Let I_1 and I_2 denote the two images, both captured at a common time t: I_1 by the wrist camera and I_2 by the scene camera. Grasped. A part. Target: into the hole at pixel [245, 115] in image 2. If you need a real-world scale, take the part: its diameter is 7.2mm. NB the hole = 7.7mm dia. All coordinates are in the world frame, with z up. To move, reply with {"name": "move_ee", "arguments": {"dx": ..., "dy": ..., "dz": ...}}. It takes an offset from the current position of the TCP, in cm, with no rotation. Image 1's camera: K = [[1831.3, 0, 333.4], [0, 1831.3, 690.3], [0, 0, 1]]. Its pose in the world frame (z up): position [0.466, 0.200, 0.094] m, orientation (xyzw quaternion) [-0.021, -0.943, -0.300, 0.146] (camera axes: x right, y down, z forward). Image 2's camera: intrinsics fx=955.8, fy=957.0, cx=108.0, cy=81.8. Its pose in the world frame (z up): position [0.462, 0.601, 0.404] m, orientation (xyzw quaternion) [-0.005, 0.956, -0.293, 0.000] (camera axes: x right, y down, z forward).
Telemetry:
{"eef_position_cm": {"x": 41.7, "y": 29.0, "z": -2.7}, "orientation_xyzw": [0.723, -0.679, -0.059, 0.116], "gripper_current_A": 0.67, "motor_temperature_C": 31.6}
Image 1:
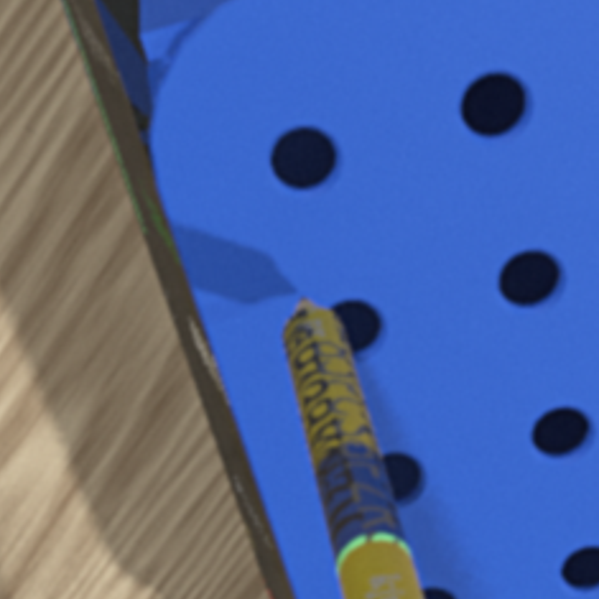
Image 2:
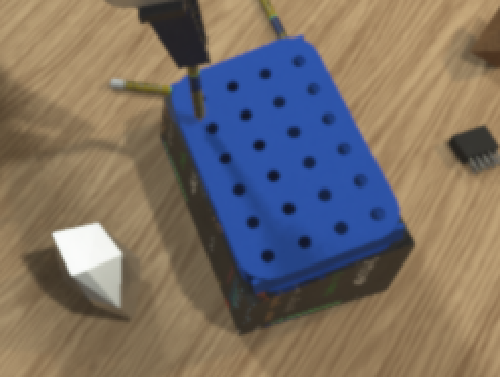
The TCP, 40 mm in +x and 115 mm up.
{"name": "move_ee", "arguments": {"dx": 4.0, "dy": 0.0, "dz": 11.5}}
